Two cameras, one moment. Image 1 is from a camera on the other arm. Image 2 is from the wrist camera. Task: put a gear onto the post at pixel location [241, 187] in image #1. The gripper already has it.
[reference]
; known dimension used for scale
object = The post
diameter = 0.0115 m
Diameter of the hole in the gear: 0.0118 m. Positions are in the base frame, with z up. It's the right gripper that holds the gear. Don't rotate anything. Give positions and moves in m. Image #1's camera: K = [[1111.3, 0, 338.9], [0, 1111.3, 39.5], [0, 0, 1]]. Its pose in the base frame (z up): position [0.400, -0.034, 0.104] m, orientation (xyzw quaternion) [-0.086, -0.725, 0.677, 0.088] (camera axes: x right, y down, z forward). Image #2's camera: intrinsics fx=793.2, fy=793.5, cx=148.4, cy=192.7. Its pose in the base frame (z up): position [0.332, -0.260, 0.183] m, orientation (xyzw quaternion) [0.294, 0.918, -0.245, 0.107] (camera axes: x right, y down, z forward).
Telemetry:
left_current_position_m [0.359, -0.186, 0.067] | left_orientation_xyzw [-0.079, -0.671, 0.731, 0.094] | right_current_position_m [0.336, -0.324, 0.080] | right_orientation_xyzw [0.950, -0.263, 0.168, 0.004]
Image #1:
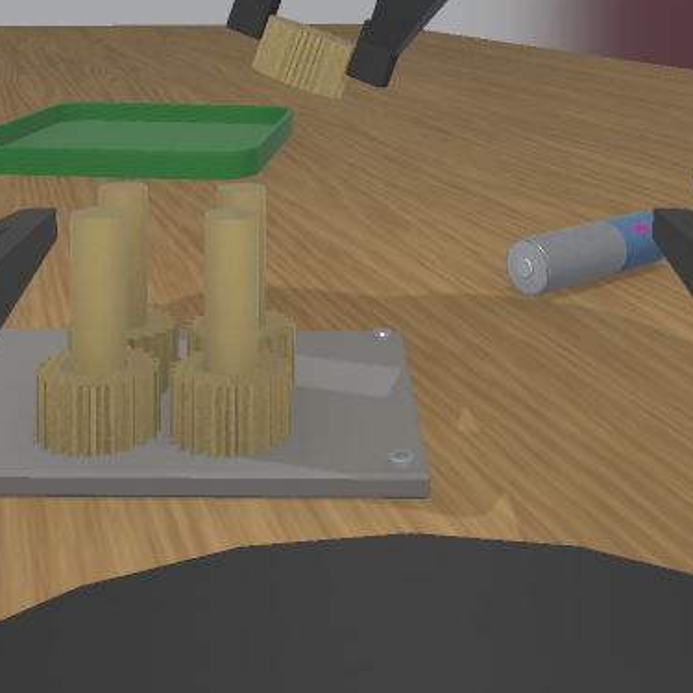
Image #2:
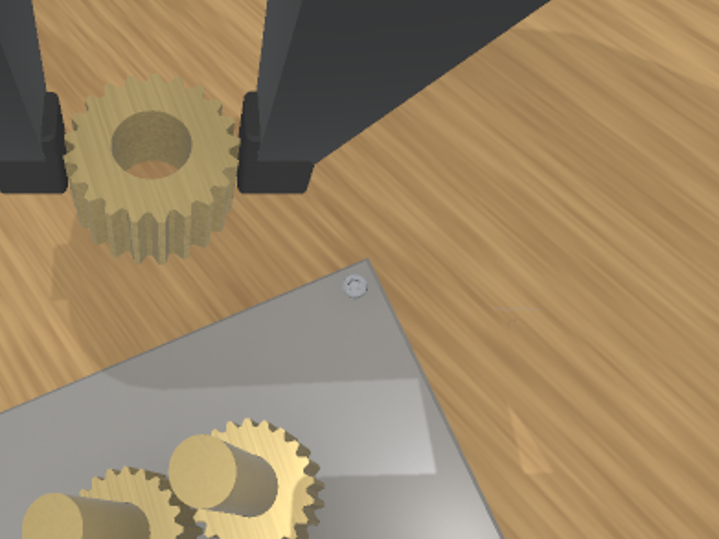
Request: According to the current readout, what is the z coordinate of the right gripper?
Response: 0.080 m

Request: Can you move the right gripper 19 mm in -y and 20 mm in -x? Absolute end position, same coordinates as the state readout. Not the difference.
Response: [0.316, -0.343, 0.080]

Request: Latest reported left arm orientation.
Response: [-0.079, -0.671, 0.731, 0.094]
